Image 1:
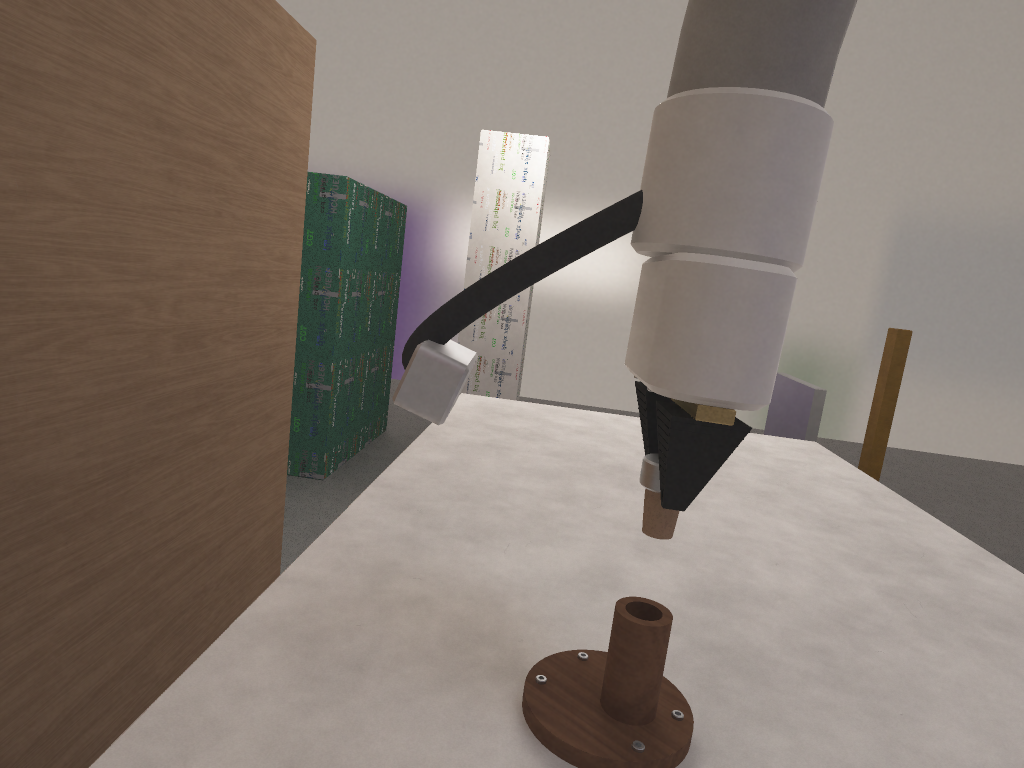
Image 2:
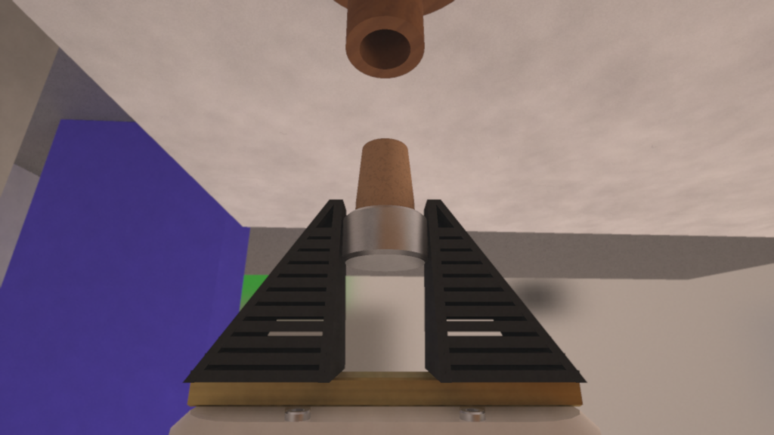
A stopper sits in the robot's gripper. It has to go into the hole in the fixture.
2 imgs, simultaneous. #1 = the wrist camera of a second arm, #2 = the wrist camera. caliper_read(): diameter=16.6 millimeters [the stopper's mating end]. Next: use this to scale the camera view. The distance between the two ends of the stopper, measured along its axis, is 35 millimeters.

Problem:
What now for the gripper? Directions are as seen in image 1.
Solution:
It's lined up and straight, so slide it straight in.
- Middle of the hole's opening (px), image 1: (643, 610)
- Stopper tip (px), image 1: (657, 533)
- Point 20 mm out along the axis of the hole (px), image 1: (650, 570)
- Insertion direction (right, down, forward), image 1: [-0.12, 0.98, 0.16]
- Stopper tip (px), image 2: (385, 150)
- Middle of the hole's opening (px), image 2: (385, 50)
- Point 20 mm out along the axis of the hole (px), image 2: (385, 100)
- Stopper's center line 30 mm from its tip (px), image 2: (385, 247)
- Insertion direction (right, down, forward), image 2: [0.00, -0.94, 0.33]
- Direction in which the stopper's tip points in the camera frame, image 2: [0.00, -0.94, 0.33]
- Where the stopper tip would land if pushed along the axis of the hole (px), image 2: (385, 50)
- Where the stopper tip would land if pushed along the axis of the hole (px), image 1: (644, 610)
